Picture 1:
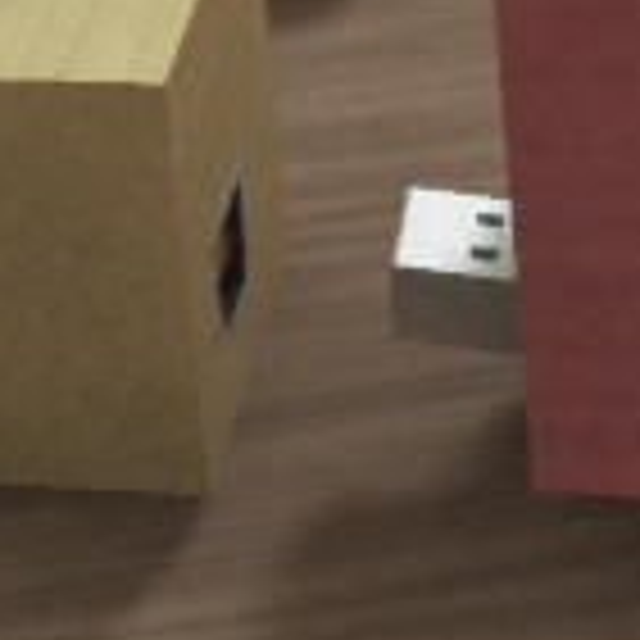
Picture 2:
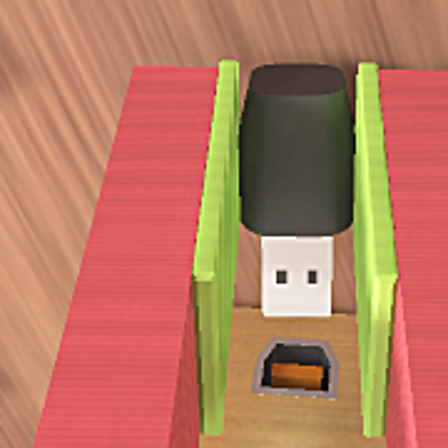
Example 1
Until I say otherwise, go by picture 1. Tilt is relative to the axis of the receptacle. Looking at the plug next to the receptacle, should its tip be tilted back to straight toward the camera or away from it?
Its tip should be tilted back away from the camera.
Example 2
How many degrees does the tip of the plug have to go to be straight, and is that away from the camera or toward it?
5.7°, away from the camera
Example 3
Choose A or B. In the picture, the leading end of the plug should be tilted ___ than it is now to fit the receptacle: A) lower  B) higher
A
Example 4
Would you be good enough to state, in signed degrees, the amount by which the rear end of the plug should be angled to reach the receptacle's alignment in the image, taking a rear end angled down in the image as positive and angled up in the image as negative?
-5.5°
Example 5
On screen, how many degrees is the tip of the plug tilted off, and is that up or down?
5.5°, up
